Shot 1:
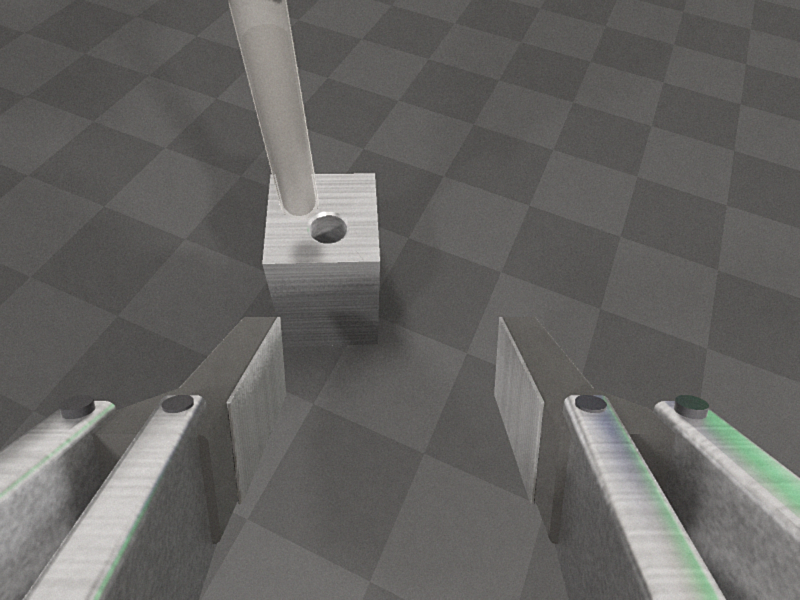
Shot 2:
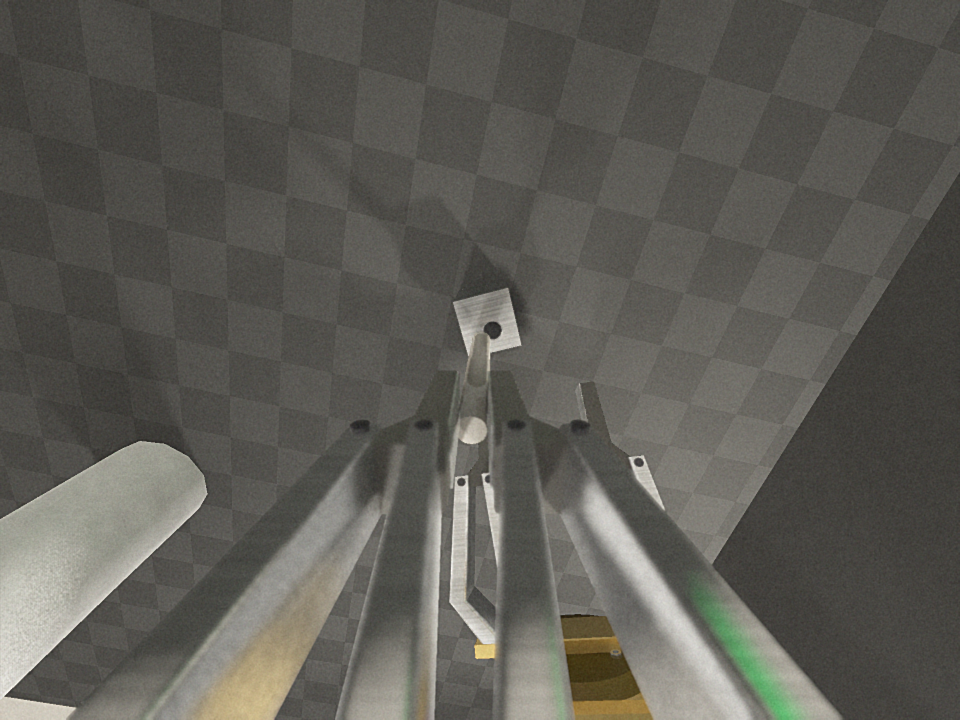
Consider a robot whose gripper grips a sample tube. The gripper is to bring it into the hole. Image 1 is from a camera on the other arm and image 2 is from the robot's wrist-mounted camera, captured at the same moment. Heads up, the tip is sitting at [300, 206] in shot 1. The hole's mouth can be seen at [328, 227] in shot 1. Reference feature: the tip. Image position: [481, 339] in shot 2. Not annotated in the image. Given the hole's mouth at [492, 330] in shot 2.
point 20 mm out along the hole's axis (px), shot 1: [323, 173]

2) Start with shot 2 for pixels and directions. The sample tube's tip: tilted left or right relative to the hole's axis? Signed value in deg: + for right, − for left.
1

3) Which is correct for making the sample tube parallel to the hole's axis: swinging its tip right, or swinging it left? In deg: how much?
1° left
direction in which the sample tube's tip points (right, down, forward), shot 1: [-0.02, 0.52, 0.86]

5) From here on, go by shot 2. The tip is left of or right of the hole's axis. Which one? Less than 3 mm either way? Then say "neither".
left

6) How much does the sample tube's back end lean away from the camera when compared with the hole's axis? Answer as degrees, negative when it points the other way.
3

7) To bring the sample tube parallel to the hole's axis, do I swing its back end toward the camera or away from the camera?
toward
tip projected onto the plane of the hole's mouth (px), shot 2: [481, 335]
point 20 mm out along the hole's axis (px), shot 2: [493, 341]
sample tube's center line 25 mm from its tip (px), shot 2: [479, 357]
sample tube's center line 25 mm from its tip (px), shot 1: [284, 132]

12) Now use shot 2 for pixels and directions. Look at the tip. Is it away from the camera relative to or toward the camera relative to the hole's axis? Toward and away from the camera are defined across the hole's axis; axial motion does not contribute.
away

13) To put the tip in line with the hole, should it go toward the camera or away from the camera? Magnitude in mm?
2.6 mm toward
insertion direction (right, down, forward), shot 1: [-0.05, 0.55, 0.83]
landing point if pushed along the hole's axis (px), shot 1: [303, 230]
